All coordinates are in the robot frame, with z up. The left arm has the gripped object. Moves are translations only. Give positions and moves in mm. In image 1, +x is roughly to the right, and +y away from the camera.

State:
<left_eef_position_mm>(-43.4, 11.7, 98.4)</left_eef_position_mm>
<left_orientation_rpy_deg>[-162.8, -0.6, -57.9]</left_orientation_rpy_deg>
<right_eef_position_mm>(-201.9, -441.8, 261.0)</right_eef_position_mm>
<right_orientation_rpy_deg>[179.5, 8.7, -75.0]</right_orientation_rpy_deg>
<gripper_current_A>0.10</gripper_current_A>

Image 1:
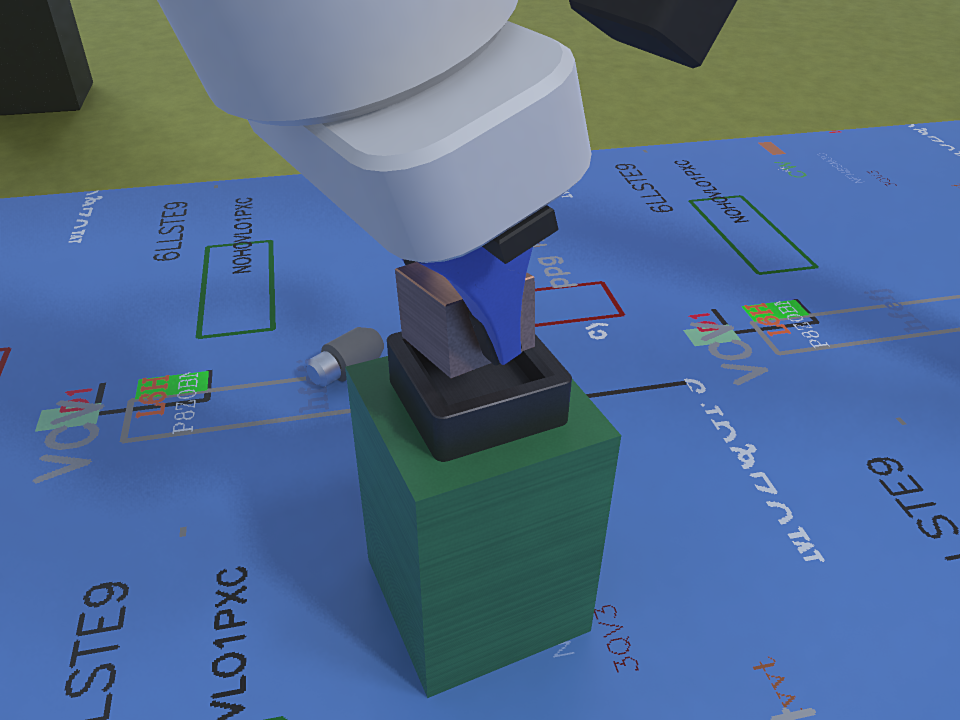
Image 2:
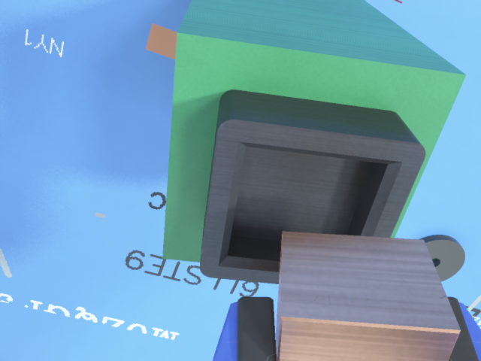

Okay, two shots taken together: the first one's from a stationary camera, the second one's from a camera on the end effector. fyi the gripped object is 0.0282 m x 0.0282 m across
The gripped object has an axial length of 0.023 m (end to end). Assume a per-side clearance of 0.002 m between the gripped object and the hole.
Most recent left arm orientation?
[-162.8, -0.6, -57.9]
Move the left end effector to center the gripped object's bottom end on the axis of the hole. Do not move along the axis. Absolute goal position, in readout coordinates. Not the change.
(-40.6, 22.5, 98.4)
